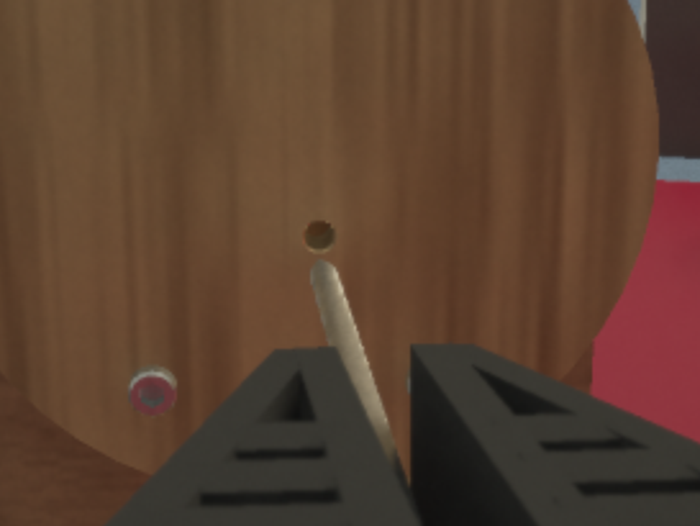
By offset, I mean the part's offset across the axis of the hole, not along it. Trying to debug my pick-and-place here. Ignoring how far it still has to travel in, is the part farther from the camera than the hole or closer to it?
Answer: Farther
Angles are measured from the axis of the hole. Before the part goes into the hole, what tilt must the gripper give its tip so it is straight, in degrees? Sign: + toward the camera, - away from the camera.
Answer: +4.1°
